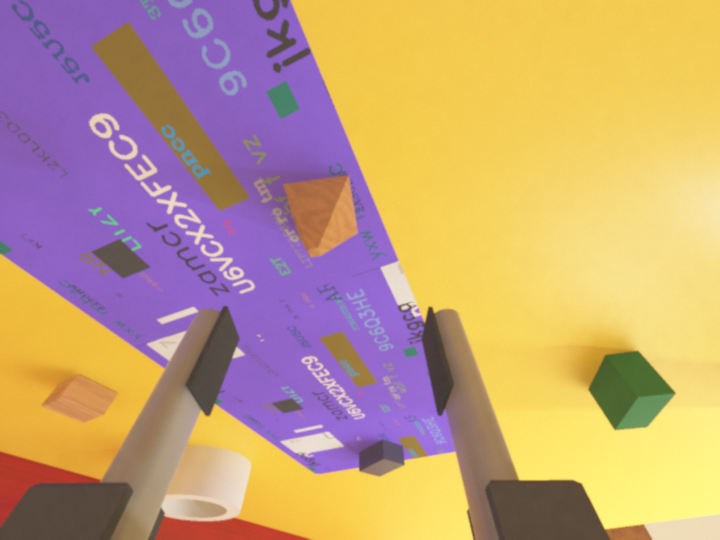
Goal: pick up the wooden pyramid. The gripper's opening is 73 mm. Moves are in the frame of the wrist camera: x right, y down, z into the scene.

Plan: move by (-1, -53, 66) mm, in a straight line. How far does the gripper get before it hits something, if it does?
About 73 mm
